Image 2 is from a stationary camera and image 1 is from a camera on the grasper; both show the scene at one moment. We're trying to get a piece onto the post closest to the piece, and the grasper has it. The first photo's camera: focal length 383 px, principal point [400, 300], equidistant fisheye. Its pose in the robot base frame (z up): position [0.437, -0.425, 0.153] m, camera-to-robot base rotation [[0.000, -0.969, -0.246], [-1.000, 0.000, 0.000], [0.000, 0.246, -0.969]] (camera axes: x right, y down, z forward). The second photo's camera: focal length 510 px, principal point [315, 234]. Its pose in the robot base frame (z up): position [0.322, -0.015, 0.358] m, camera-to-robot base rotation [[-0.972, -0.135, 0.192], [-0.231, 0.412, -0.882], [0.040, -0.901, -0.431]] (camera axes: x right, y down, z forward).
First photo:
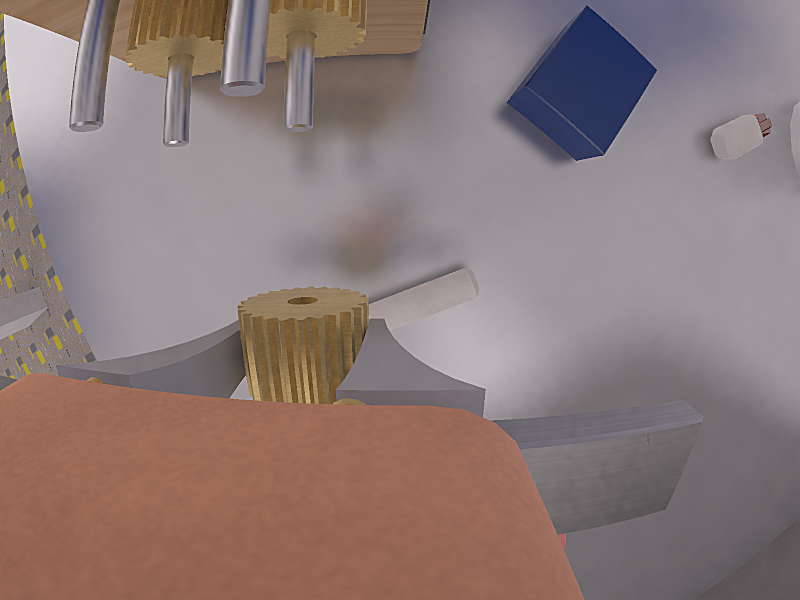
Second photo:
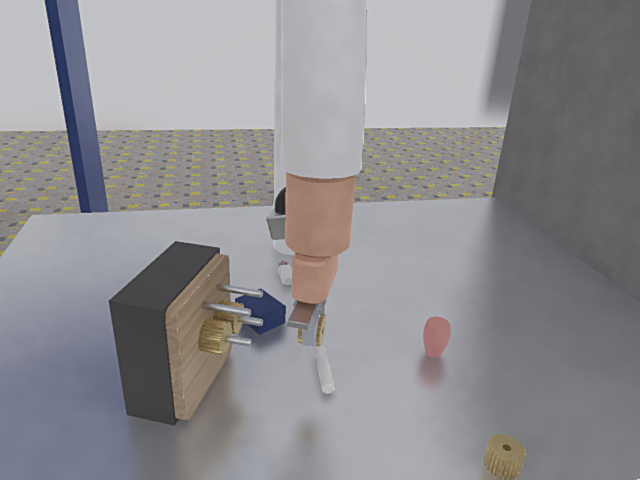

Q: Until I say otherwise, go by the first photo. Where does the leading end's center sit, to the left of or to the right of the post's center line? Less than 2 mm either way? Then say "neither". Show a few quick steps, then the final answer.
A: Leading end at [302, 300], post at [298, 129]
Gap along the axis ≈ 39.0 mm
Pushed straight on, it lands at [298, 127]
Its miss has a component of 0.2 px to the right
Scale that way ≈ 4.47 px/mm
Offset = 0.2 / 4.47 = 0.0 mm
So: neither
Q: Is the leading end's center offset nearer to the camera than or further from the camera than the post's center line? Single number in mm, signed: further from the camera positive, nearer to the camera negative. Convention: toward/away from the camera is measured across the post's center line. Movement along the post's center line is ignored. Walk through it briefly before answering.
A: The first photo: leading end at [302, 300], post at [298, 129]
The second photo: leading end at [301, 326], post at [262, 322]
Let g be the gap along the axis, d the offset away from the first photo's camera, and s the offset to the right in the first photo
s ≈ 0.0 mm
In the first photo it looks 37.6 mm out along the axis: 0.98 g + 0.2 d = 37.6
In the second photo it looks -2.7 mm across the axis (down is positive): 0.93 d - 0.37 s = -2.7
Solving: g = 39.0 mm, d = -2.9 mm
So: -2.9
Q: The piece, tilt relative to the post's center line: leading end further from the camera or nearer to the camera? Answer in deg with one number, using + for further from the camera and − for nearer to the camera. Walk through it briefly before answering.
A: If it were straight, the piece would be seen about 104° from end-on
It's seen about 104° from end-on
Its rear end leans 104 - 104 = 0°
So: 0
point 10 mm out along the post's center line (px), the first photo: [297, 172]
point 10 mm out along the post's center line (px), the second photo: [272, 324]
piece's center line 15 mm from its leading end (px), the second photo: [316, 329]
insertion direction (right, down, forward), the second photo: [-0.97, -0.14, 0.19]
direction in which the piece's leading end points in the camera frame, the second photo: [-0.97, -0.14, 0.19]
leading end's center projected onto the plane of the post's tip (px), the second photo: [262, 320]
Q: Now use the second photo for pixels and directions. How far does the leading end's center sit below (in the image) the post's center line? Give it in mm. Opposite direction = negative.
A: -2.7
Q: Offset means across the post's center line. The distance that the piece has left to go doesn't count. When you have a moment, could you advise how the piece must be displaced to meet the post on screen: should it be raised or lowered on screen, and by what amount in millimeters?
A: Lowered, 2.7 mm
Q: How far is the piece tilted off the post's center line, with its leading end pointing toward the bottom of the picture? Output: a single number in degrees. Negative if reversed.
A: 0
